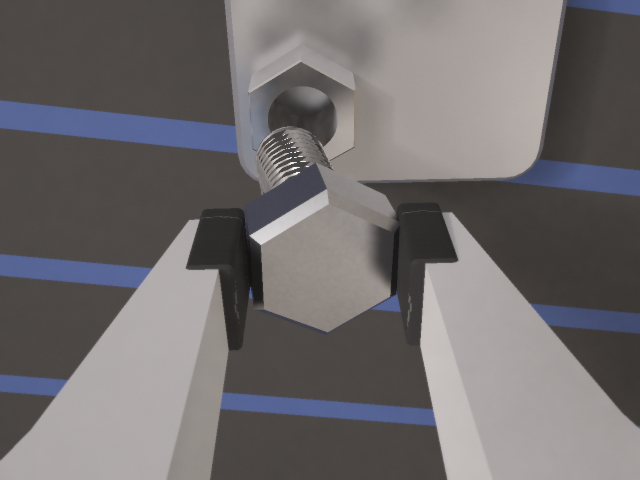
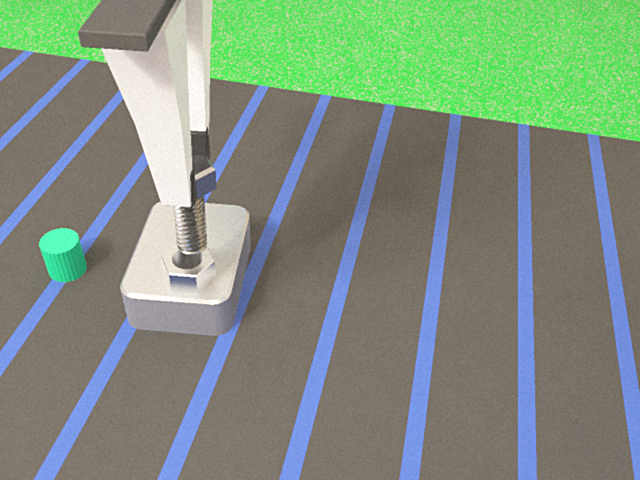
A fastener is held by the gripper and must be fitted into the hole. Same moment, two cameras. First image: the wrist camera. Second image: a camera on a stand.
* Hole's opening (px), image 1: [302, 120]
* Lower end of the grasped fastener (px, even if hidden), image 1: [289, 158]
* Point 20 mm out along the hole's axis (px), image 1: [301, 154]
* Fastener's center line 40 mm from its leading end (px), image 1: [319, 247]
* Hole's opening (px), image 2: [187, 258]
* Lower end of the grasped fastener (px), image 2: [192, 246]
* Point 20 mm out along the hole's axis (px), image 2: [183, 230]
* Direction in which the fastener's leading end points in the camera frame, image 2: [-0.04, 0.83, 0.55]
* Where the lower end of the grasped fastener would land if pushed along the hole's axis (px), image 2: [194, 262]
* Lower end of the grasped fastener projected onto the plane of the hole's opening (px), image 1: [290, 137]

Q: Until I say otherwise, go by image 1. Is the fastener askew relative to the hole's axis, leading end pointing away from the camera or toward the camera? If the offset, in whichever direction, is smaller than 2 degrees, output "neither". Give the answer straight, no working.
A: neither

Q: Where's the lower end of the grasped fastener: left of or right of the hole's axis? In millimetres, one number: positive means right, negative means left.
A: -2.7

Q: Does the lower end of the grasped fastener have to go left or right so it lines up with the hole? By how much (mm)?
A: Right, 2.7 mm

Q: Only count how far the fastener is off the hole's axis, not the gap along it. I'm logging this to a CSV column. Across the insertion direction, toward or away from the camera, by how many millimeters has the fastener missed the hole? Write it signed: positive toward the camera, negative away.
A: -4.6

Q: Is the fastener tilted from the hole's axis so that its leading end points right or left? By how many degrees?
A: Left, 9 degrees

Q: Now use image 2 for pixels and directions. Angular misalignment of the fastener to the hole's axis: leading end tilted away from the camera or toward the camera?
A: Toward

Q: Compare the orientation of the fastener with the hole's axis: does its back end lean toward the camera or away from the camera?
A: Away

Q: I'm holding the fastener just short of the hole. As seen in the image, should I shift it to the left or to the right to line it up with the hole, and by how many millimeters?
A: To the left, 3.2 mm

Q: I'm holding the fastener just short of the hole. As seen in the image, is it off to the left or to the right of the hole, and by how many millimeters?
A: To the right, 3.2 mm
